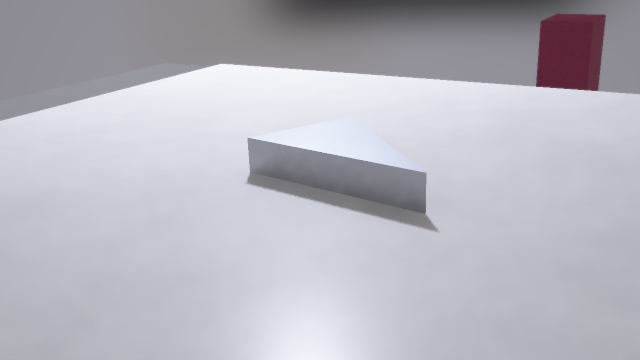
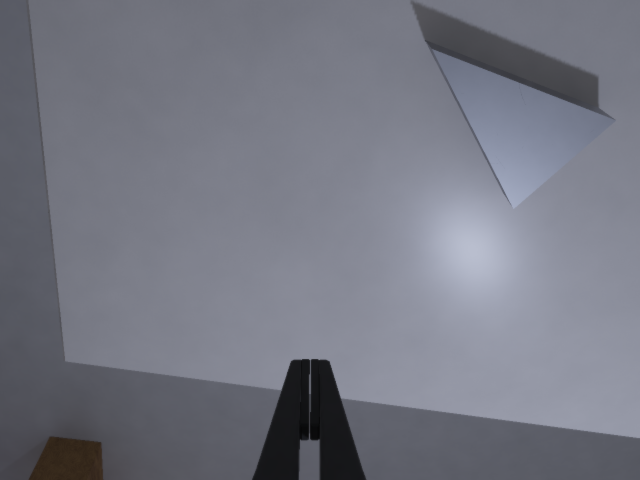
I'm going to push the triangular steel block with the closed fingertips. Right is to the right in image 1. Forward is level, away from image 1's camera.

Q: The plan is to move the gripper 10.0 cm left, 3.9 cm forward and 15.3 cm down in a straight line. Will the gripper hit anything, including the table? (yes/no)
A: yes
